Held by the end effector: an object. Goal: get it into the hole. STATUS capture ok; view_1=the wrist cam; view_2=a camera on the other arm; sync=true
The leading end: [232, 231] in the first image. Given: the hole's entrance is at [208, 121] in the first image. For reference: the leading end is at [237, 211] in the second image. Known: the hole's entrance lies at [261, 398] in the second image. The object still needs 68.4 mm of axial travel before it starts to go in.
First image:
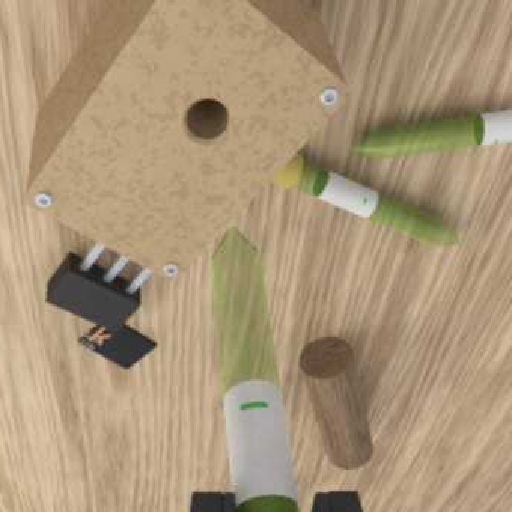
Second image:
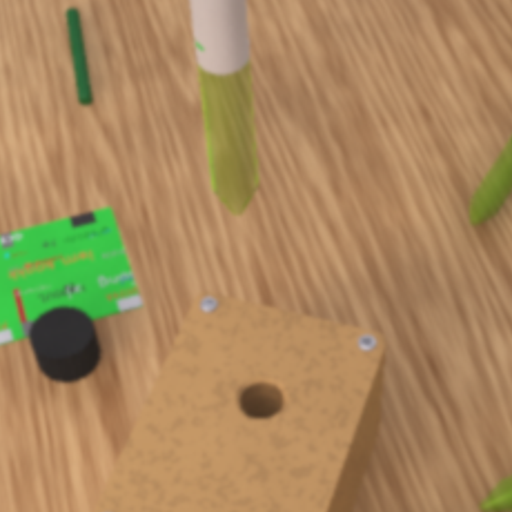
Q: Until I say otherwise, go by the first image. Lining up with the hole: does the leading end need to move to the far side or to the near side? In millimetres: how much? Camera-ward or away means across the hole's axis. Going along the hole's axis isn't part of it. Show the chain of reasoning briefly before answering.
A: The first image: leading end at [232, 231], hole at [208, 121]
The second image: leading end at [237, 211], hole at [261, 398]
Let g be the gap along the axis, d the offset away from the first image's camera, and s the offset to the right in the first image
s ≈ 2.2 mm
In the first image it looks 24.9 mm out along the axis: 0.5 g + 0.87 d - 0.01 s = 24.9
In the second image it looks 47.6 mm out along the axis: 0.57 g - 0.76 d + 0.32 s = 47.6
Solving: g = 68.2 mm, d = -10.6 mm
Answer: 10.6 mm to the far side
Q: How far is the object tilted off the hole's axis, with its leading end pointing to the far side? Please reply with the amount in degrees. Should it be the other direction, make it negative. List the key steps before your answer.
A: If it were straight, the object would be seen about 38° from end-on
It's seen about 40° from end-on
Its tail end leans 40 - 38 = 2° to the far side, so its leading end points to the near side
Answer: -2
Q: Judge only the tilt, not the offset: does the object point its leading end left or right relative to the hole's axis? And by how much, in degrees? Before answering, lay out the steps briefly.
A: Leading end at [232, 231]
50 mm back along its center line: [252, 399]
If it were straight, that would be at [256, 392]
The difference has a component of 4.5 px left
At about 5.11 px/mm, that's 4.5 / 5.11 = 0.9 mm
Its tail end leans asin(0.9 / 50) = 1° that way, so its leading end points right
Answer: 1 degree right
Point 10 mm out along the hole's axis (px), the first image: [210, 139]
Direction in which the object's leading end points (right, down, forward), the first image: [-0.07, -0.80, 0.59]
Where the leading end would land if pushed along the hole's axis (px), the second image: [252, 369]
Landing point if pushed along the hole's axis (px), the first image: [210, 87]
